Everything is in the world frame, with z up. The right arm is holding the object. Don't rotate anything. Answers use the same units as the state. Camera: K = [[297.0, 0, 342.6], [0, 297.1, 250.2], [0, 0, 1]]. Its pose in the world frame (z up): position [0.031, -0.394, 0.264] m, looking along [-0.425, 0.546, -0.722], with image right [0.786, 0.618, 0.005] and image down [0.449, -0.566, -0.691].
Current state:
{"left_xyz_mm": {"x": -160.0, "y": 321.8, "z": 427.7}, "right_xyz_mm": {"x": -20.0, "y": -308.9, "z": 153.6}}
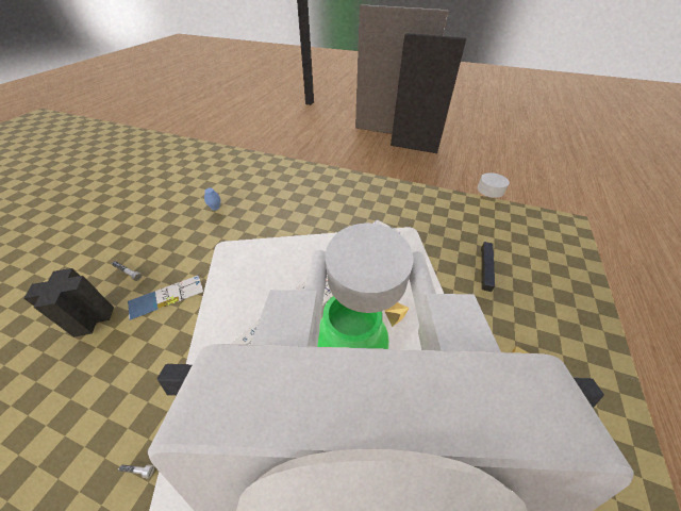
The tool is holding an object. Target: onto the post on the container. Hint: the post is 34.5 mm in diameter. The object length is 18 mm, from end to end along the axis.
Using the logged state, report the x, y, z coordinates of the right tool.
{"x": -20.0, "y": -308.9, "z": 153.6}
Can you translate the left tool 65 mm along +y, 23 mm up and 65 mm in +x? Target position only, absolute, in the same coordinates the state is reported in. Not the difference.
{"x": -95.0, "y": 386.8, "z": 450.7}
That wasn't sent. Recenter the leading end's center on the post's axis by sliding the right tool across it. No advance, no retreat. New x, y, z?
{"x": -24.9, "y": -312.6, "z": 153.6}
